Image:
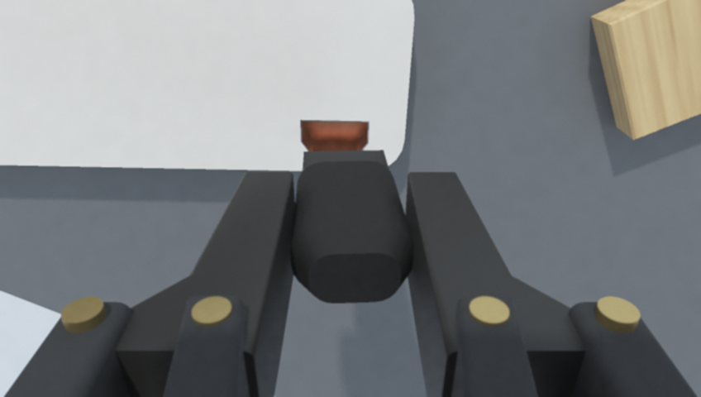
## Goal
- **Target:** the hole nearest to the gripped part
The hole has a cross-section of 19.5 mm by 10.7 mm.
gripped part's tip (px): (343, 170)
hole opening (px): (334, 138)
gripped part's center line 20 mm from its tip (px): (347, 209)
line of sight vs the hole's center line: 23°
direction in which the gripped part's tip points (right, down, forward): [-0.05, -0.46, 0.89]
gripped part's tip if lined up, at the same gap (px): (331, 182)
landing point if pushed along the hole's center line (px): (344, 127)

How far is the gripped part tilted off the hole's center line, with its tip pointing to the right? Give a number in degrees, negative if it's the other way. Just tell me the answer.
-3

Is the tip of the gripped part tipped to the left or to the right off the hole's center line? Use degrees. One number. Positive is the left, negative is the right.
+3

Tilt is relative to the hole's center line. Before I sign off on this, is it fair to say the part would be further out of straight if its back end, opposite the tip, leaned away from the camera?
No

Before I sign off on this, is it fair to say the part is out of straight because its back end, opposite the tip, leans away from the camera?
No

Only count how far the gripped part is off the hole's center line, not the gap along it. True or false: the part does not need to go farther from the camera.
False

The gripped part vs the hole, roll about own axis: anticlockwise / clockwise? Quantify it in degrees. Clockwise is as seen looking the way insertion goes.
1° anticlockwise
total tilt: 4°
